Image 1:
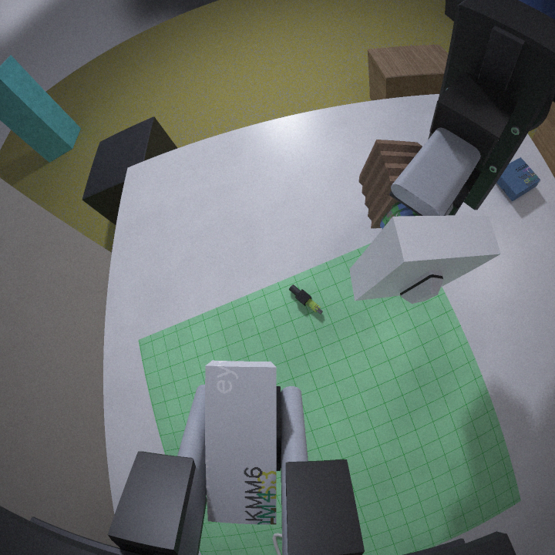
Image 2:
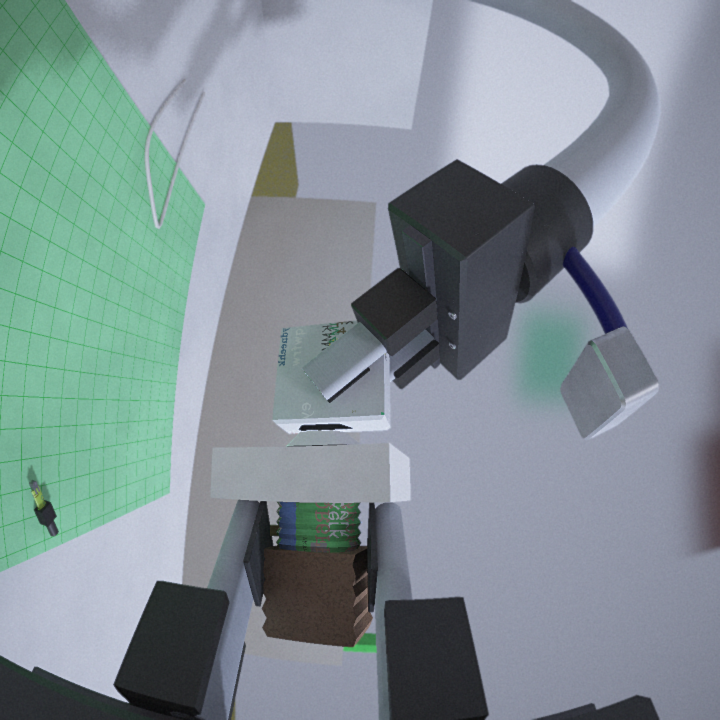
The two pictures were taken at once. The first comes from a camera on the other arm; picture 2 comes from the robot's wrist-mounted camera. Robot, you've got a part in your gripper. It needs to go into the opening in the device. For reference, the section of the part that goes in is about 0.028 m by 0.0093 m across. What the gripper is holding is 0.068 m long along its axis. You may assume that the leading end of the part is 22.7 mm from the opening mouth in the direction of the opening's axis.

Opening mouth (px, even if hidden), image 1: (252, 363)
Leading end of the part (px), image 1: (425, 298)
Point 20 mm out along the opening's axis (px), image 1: (252, 316)
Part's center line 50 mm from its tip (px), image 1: (398, 190)
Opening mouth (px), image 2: (323, 427)
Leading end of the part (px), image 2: (319, 432)
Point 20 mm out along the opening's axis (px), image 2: (321, 464)
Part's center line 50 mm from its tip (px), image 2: (319, 581)
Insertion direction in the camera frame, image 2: [0.01, -0.90, 0.43]
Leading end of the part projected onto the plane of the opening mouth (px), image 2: (322, 370)
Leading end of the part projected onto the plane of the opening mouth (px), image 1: (430, 355)
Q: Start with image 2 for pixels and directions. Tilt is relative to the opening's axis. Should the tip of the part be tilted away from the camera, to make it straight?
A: Yes
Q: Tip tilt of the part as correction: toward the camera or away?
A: As correction, the tip should be tilted 6° away from the camera.
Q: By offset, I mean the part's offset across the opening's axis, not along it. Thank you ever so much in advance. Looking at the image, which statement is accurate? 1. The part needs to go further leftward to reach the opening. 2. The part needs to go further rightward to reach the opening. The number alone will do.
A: 2
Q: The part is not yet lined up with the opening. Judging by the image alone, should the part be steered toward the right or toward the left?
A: Toward the right
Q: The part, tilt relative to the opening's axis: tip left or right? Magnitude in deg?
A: Left, 2 degrees
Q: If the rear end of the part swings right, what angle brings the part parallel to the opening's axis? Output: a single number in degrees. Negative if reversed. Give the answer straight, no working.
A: -2
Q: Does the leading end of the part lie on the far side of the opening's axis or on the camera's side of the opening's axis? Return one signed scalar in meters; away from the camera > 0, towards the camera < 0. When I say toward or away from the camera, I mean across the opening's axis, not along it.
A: -0.0732
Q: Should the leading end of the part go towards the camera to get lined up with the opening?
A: No
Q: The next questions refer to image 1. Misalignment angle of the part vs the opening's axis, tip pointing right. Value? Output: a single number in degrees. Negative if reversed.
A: +6
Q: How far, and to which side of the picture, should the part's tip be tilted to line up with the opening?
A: 6° to the left
